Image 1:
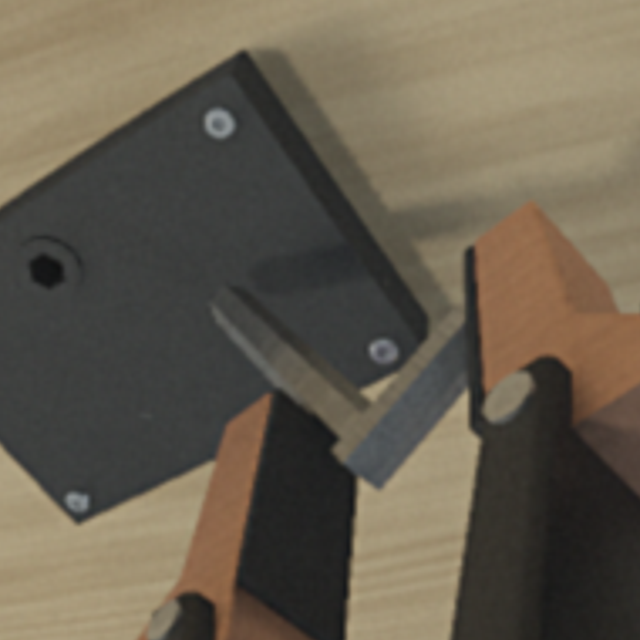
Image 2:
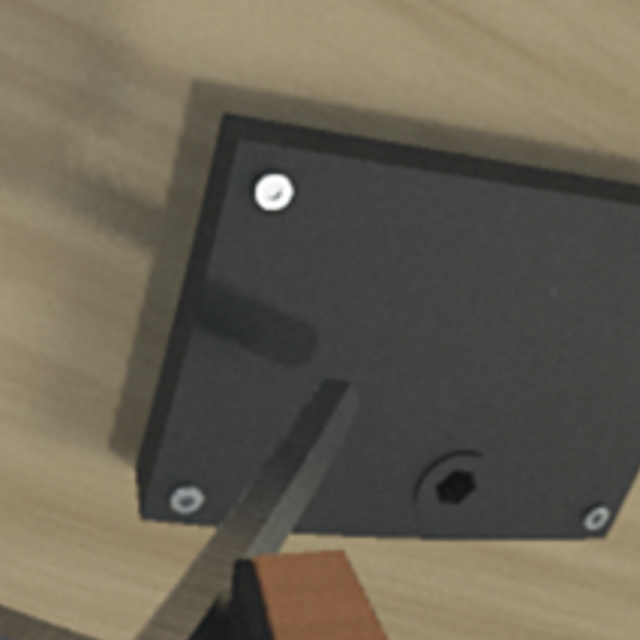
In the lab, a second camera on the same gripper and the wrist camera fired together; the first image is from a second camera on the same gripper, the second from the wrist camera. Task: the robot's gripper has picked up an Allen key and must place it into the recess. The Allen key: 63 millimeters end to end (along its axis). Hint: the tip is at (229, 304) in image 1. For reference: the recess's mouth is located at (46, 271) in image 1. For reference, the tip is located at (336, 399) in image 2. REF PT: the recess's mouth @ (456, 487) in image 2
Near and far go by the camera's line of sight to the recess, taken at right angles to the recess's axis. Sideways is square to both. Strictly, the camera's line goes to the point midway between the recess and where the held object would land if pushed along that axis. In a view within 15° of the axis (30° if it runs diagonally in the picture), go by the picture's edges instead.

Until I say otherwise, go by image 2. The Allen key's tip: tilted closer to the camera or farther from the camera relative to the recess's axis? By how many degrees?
Farther, 21°
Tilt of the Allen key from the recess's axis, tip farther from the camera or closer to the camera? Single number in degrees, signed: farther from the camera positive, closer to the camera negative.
21
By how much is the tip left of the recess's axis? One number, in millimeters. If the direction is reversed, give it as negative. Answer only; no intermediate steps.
8.8
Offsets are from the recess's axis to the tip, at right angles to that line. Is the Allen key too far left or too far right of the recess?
left
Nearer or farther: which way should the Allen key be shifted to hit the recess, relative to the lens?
Farther
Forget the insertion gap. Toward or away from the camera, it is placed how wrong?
Too much toward the camera
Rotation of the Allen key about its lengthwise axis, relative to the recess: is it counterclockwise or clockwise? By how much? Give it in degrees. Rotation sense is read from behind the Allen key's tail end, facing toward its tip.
Counterclockwise, 10°
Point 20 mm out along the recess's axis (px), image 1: (7, 337)
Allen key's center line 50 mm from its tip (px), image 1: (343, 415)
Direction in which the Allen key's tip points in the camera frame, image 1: [-0.47, -0.27, 0.84]
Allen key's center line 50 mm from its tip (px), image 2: (188, 627)
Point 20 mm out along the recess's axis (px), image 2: (503, 572)
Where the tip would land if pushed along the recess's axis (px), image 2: (322, 370)
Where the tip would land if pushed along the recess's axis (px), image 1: (237, 279)
